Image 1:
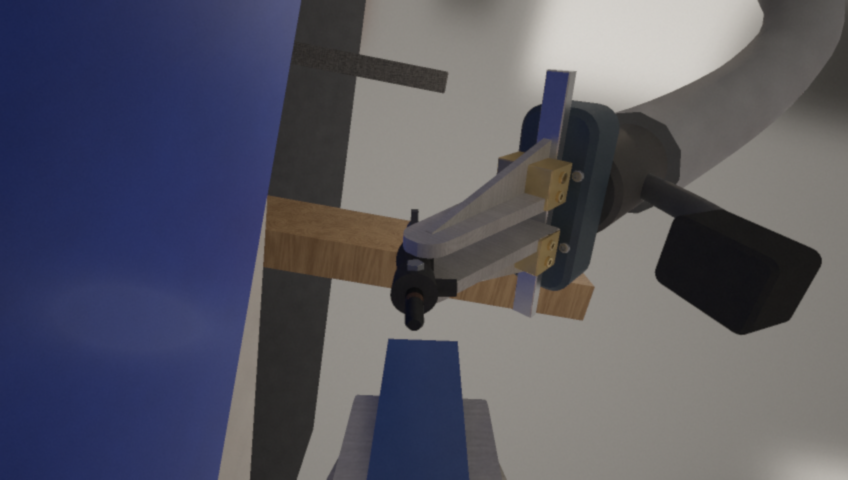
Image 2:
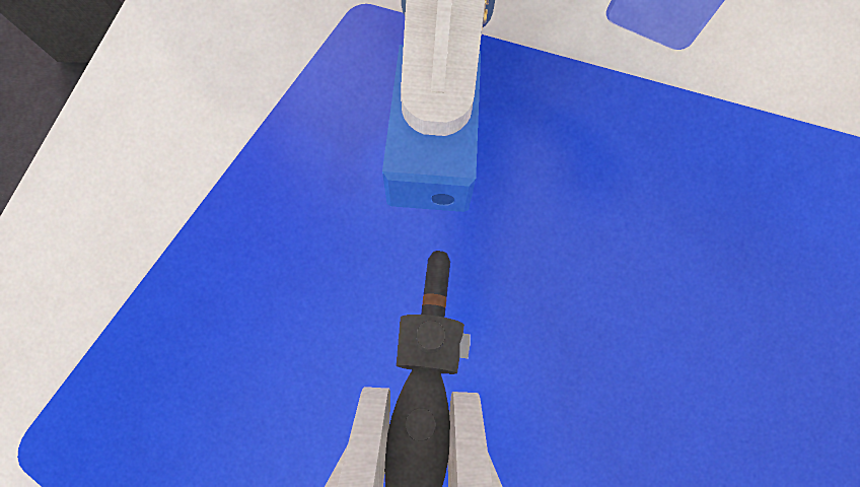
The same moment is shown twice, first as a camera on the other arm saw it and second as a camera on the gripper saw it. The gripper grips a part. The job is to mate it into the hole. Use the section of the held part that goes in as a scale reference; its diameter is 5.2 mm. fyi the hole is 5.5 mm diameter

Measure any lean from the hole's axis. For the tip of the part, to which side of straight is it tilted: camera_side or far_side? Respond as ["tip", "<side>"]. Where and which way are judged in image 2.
["tip", "camera_side"]
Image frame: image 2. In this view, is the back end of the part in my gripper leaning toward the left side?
Yes
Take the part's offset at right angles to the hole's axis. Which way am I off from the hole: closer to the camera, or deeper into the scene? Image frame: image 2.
Deeper into the scene.
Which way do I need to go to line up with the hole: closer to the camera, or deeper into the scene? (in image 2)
Closer to the camera.
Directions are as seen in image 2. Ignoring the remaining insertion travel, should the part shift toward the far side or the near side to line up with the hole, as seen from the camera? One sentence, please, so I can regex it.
It should shift toward the near side.
